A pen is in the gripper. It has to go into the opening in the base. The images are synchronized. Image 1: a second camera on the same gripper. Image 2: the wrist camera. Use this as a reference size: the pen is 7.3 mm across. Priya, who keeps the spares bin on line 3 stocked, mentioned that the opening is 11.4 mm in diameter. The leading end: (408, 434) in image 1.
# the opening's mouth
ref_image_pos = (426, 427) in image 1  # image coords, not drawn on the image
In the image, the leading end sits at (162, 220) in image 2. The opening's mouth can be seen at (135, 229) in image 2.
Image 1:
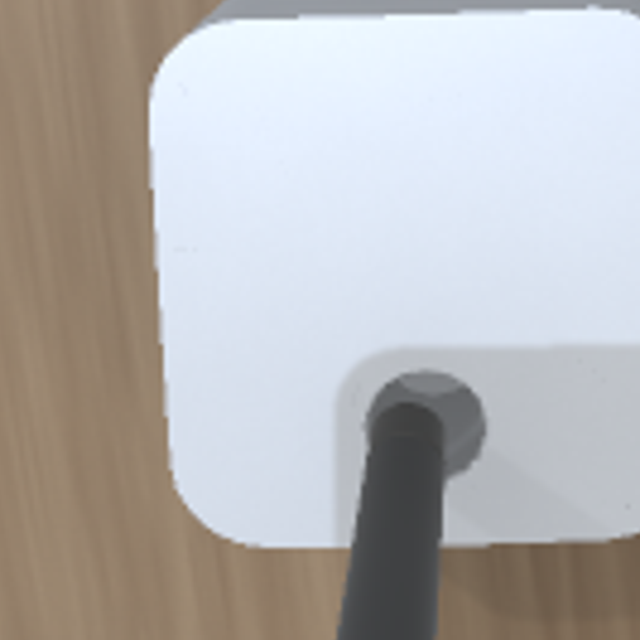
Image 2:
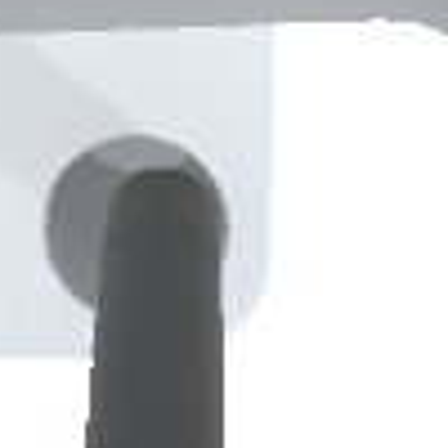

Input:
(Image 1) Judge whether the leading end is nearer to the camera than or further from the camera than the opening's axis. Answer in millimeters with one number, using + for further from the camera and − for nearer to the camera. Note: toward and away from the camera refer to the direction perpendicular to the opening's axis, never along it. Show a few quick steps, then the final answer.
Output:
Image 1: leading end at (408, 434), opening at (426, 427)
Image 2: leading end at (162, 220), opening at (135, 229)
Let g be the gap along the axis, d the offset away from image 1's camera, and s the offset to the right in image 1
s ≈ -1.6 mm
In image 1 it looks 0.8 mm out along the axis: 0.34 g + 0.94 d + 0.01 s = 0.8
In image 2 it looks -0.7 mm out along the axis: 0.35 g - 0.94 d - 0.03 s = -0.7
Solving: g = 0.1 mm, d = 0.8 mm
So: 0.8

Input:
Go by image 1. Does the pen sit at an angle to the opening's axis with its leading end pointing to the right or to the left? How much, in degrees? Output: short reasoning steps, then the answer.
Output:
Leading end at (408, 434)
30 mm back along its center line: (395, 558)
If it were straight, that would be at (395, 559)
The difference has a component of 0.1 px to the left
At about 12.36 px/mm, that's 0.1 / 12.36 = 0.0 mm
Its rear end leans asin(0.0 / 30) = 0° that way
So: 0°

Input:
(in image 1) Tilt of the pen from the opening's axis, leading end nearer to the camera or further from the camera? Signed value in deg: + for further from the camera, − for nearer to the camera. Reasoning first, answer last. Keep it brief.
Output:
Leading end at (408, 434)
30 mm back along its center line: (395, 558)
If it were straight, that would be at (395, 559)
The difference has a component of 1.1 px nearer to the camera
At about 11.01 px/mm, that's 1.1 / 11.01 = 0.1 mm
Its rear end leans asin(0.1 / 30) = 0° that way
So: 0

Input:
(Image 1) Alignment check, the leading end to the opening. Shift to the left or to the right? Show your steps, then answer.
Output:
Leading end at (408, 434), opening at (426, 427)
Gap along the axis ≈ 0.2 mm
Pushed straight in, it lands at (408, 434)
Its miss has a component of 17.0 px to the left
Scale that way ≈ 10.42 px/mm
Offset = 17.0 / 10.42 = 1.6 mm
So: right
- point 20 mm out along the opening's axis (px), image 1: (420, 505)
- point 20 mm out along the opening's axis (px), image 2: (127, 363)
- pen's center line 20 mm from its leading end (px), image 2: (158, 353)
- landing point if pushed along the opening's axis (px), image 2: (162, 219)
